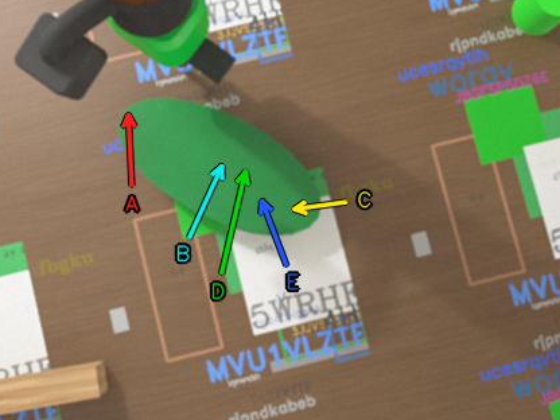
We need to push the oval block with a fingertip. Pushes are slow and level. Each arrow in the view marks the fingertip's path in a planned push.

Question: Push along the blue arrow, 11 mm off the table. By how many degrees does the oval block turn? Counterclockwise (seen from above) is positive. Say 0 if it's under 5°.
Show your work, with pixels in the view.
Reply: The push goes from [286, 265] to [262, 201].
In the view, it goes mostly up.
The center of mass is at [220, 168].
The push's line passes right of the center of mass.
Pushing up, right of the center of mass, turns it counterclockwise.
Answer: 13
